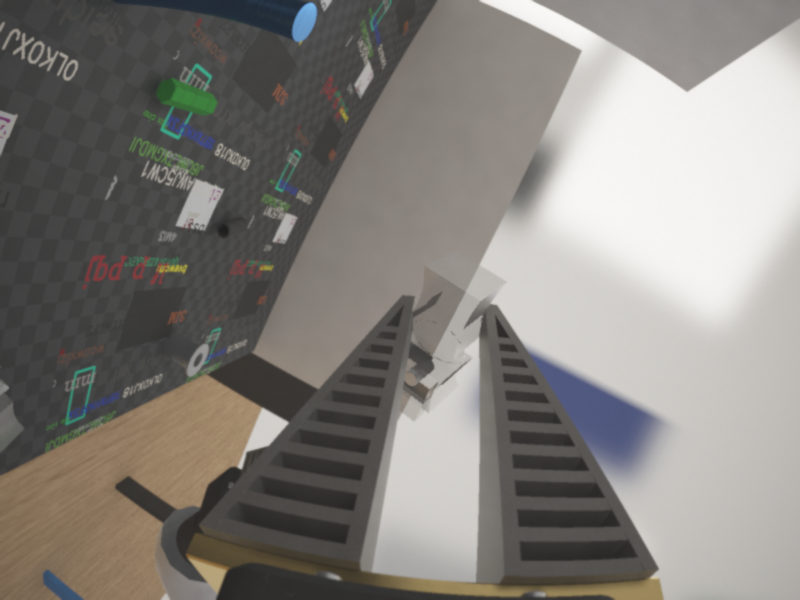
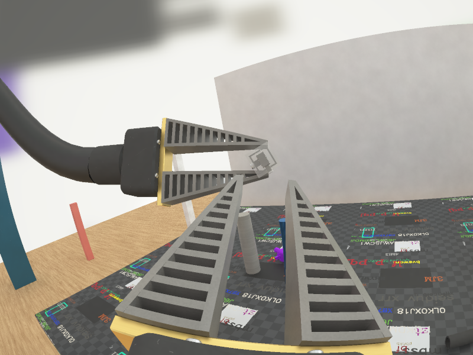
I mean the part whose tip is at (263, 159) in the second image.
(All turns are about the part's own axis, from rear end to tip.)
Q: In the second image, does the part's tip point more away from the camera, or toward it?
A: Toward
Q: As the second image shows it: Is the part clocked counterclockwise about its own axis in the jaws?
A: Yes
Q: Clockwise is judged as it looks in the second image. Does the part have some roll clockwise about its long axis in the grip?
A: No
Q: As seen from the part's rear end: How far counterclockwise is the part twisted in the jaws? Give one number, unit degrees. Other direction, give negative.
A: -30
